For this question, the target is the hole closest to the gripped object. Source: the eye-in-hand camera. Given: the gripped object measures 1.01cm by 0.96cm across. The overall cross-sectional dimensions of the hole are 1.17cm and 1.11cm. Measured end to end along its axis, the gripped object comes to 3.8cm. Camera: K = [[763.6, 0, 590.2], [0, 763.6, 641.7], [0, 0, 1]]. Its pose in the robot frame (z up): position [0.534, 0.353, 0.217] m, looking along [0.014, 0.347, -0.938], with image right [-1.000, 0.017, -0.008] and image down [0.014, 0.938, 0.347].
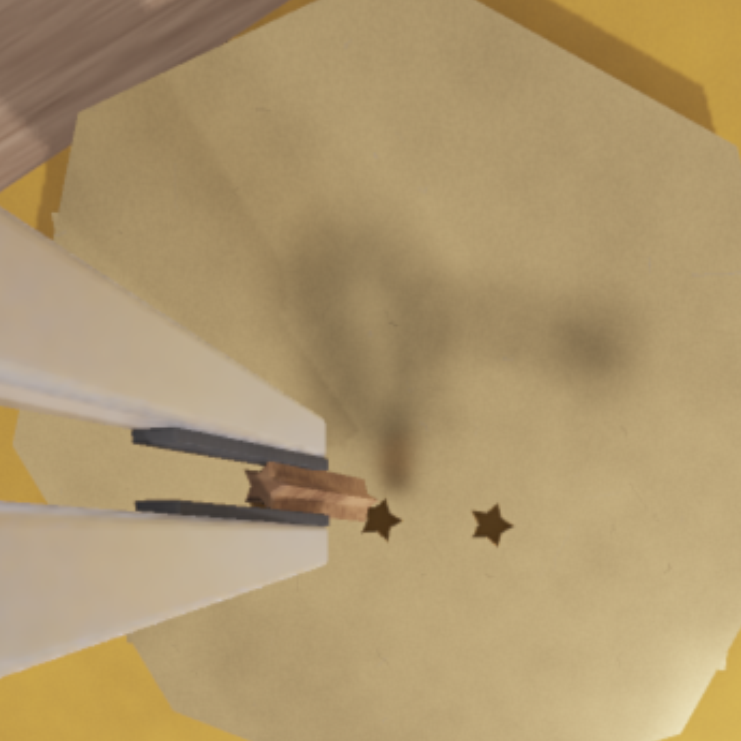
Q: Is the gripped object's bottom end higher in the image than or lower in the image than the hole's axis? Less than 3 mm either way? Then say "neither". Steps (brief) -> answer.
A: Leading end at (359, 500), hole at (379, 519)
Gap along the axis ≈ 16.4 mm
Pushed straight in, it lands at (378, 489)
Its miss has a component of 30.1 px up in the image
Scale that way ≈ 3.85 px/mm
Offset = 30.1 / 3.85 = 7.8 mm
Final answer: higher
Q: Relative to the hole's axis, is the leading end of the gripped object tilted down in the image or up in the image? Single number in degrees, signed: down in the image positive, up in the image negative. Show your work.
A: Leading end at (359, 500)
30 mm back along its center line: (286, 489)
If it were straight, that would be at (316, 526)
The difference has a component of 36.3 px up in the image
At about 5.0 px/mm, that's 36.3 / 5.0 = 7.3 mm
Its back end leans asin(7.3 / 30) = 14° that way, so its leading end points down in the image
Final answer: 14
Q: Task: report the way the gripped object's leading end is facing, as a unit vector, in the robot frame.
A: [-0.18, 0.24, -0.95]
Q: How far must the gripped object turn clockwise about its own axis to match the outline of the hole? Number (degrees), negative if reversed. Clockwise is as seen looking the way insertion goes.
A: 3
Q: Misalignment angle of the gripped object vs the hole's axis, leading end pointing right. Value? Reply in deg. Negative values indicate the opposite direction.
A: 11
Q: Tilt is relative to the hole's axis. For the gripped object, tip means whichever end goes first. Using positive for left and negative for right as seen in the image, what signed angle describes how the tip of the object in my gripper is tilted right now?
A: -11°
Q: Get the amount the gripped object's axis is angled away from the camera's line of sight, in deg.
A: 28°
